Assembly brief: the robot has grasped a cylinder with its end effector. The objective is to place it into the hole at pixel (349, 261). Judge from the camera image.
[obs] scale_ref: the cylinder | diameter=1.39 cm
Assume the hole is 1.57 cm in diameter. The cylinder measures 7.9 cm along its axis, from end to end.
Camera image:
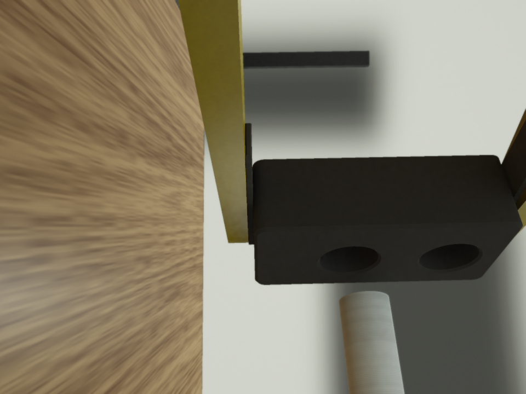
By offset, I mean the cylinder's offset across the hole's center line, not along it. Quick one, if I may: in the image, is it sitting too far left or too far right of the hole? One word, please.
right
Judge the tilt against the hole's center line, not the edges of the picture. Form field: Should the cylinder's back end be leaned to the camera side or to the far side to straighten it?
The back end should be leaned 4° to the camera side.
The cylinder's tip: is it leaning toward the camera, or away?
toward
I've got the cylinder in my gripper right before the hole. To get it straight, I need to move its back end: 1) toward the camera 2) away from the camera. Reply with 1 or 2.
1
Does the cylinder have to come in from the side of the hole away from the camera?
Yes
